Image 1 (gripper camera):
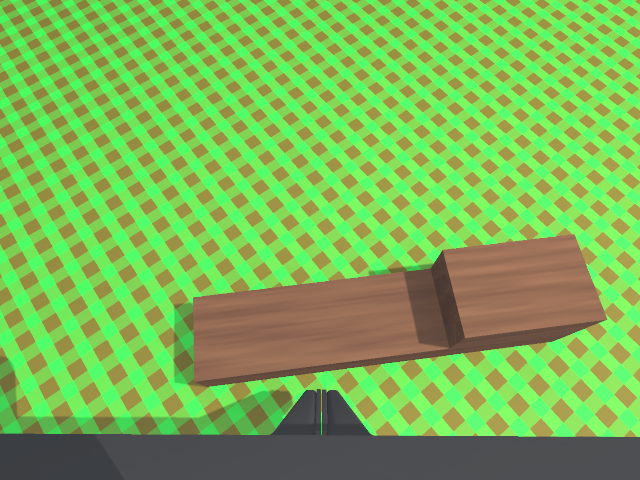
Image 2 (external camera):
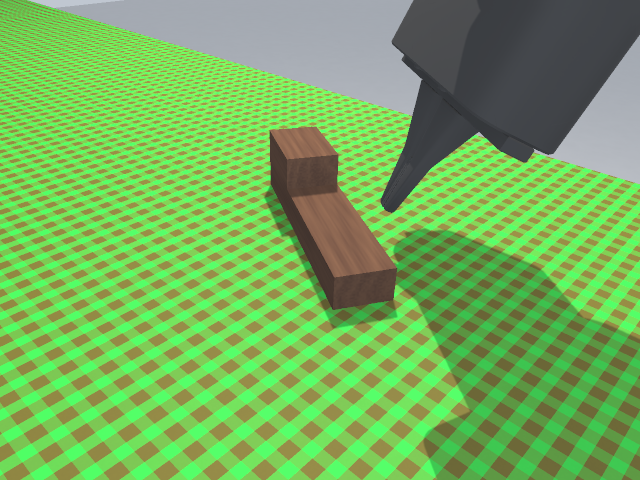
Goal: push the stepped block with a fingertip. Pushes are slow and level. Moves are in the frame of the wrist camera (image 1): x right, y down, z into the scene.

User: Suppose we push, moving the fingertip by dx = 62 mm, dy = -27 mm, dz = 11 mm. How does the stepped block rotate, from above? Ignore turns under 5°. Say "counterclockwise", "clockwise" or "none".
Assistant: counterclockwise
